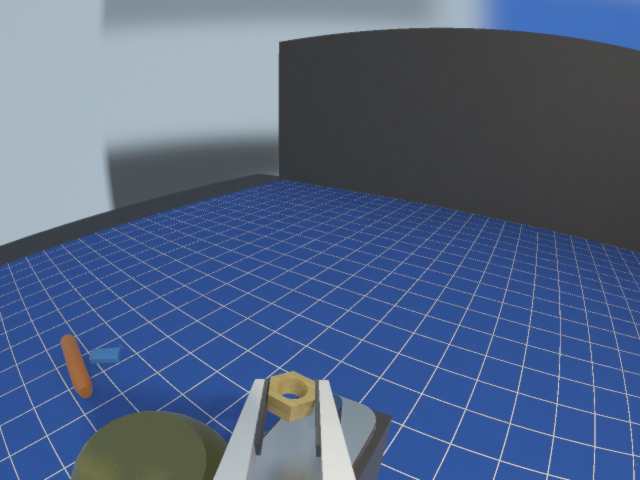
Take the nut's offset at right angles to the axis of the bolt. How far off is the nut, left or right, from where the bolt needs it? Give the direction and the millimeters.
15.1 mm left
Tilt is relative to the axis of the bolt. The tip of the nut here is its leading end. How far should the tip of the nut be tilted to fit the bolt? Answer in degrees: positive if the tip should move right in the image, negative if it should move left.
+8°
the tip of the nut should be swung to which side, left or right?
right
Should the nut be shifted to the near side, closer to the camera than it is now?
No
